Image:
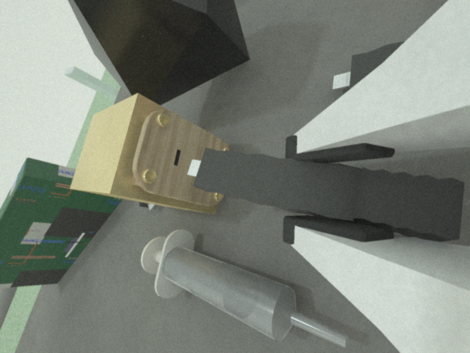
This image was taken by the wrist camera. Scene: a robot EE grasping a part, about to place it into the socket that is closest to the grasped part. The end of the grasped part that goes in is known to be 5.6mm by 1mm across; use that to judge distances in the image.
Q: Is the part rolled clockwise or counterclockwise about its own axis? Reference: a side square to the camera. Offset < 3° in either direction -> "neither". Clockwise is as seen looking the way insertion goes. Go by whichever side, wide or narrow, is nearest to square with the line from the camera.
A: clockwise
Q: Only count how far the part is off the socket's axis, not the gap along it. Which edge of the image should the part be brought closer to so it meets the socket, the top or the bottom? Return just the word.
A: top
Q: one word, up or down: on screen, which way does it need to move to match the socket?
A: up
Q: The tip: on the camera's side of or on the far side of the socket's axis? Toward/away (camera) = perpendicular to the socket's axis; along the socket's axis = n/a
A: camera's side
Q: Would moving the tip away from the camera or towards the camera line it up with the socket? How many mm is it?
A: away, 3 mm
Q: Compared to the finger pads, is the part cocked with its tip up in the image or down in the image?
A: up
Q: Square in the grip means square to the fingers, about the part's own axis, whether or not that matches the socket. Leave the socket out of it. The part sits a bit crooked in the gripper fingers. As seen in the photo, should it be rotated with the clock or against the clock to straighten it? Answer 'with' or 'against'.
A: against
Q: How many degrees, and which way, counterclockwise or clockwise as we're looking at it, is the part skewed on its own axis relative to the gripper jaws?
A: 14 degrees clockwise
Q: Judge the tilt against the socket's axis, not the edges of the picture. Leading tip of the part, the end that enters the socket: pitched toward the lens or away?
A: Toward the lens
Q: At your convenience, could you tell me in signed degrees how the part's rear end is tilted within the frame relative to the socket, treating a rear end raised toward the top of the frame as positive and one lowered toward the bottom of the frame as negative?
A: -10°
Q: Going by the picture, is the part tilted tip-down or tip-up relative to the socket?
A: tip-up
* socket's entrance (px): (177, 157)
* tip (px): (190, 167)
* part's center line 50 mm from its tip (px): (347, 195)
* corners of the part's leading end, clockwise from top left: (192, 159), (193, 160), (188, 175), (187, 174)
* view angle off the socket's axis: 36°
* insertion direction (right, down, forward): [-0.76, 0.00, 0.65]
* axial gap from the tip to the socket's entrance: 11 mm
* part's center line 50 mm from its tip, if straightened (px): (343, 161)
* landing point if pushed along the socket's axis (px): (172, 168)
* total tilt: 14°
